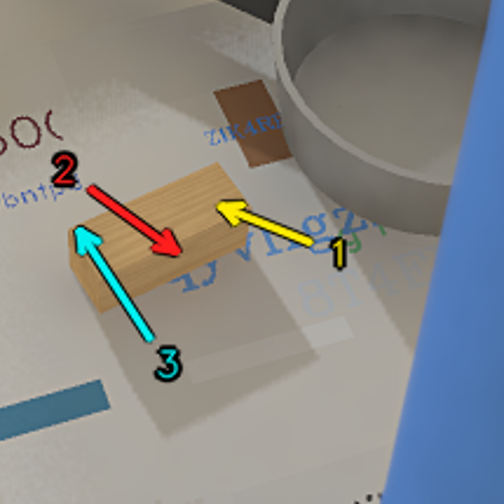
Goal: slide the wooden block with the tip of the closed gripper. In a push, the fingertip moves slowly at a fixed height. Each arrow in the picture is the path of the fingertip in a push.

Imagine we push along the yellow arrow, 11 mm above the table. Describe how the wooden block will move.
It slides, and turns counterclockwise by about 20° (seen from above).

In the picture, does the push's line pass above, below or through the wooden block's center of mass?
Above it

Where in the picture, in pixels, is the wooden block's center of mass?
[159, 237]
